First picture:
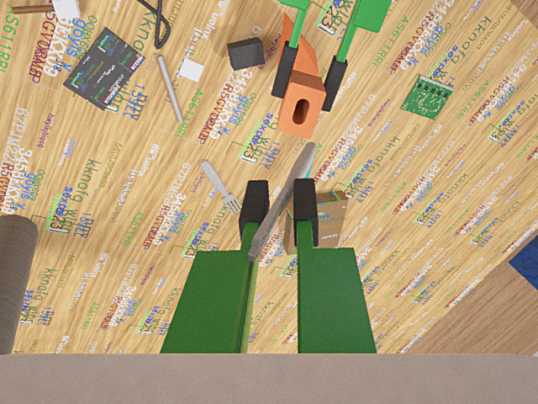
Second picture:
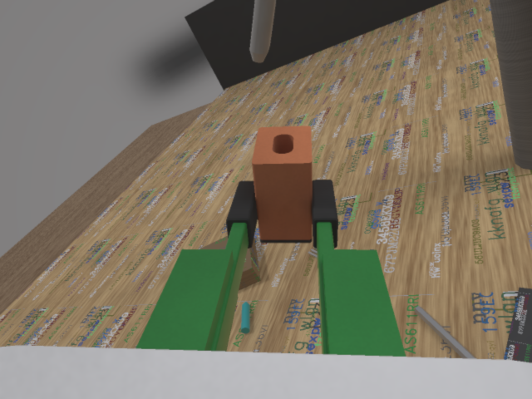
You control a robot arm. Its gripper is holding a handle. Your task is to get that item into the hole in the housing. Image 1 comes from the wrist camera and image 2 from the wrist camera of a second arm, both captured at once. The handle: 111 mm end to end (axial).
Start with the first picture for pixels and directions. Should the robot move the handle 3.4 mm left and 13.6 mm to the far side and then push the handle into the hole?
No. That move goes the wrong way. Swing the handle's back end 10° right and 6° to the far side, pivoting on its leading end. Shift the handle 3.4 mm left and 13.6 mm to the near side. Then slide it straight in.

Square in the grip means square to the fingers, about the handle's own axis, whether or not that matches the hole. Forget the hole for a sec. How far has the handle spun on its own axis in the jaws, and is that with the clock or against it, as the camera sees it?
21 degrees with the clock

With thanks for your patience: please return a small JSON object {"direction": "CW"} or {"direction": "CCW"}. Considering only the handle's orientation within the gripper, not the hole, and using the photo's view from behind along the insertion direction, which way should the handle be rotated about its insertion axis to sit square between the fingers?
{"direction": "CCW"}
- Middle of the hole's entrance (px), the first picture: x=300, y=111
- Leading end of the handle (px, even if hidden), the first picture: x=309, y=152
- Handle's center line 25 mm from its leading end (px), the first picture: x=301, y=167
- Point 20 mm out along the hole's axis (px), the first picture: x=301, y=122
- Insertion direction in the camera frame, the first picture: [0.06, -0.48, 0.87]
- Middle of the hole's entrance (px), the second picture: x=283, y=143
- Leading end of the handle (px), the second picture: x=258, y=58
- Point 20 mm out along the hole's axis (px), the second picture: x=280, y=92
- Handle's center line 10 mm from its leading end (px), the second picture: x=262, y=29
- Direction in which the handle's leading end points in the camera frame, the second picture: [-0.13, 0.77, 0.62]
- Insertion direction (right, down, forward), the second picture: [0.07, 0.80, 0.59]
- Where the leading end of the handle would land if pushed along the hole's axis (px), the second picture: x=264, y=130
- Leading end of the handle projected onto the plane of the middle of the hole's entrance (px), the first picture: x=308, y=134
